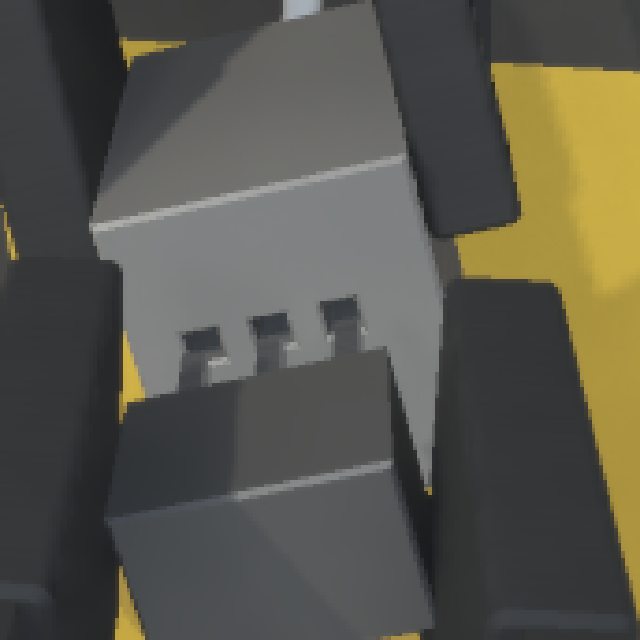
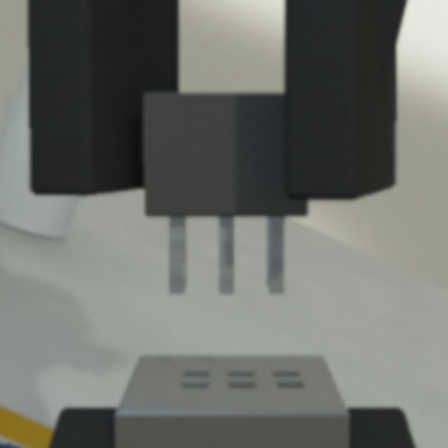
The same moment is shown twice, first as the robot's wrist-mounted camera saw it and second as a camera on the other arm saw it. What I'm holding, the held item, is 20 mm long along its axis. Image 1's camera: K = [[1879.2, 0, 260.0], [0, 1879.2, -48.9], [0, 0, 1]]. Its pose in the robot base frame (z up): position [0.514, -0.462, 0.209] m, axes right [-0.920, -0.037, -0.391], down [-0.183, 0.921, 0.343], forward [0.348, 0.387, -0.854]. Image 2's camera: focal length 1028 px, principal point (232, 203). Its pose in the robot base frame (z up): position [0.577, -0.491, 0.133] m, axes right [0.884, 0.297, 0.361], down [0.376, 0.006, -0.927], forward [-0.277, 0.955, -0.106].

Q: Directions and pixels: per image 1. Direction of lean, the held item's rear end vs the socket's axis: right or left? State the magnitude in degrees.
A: 0°

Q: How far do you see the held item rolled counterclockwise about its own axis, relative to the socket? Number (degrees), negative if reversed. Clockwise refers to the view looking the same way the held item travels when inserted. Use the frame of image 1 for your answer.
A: 0

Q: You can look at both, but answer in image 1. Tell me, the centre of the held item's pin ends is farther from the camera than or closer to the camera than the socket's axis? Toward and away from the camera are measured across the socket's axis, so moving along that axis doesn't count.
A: closer

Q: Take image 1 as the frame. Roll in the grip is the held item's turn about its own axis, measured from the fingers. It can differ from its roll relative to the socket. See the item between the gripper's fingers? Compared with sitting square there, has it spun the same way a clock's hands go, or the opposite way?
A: It has spun the opposite way to a clock's hands, by 17°.

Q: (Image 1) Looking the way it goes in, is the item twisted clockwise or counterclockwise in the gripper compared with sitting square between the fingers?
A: It's twisted counterclockwise in the gripper.
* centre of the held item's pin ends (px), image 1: (281, 379)
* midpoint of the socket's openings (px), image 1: (281, 363)
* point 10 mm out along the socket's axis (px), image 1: (278, 443)
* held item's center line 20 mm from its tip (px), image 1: (273, 574)
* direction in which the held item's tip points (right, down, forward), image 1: [0.03, -0.32, 0.95]
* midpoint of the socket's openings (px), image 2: (241, 378)
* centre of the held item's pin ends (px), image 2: (226, 289)
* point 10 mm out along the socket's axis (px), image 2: (241, 288)
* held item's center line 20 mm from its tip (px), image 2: (226, 97)
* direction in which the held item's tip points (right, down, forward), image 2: [0.00, 1.00, 0.06]
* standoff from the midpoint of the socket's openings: 11 mm
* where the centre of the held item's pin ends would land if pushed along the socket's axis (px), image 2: (226, 389)
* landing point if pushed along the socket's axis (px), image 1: (285, 297)
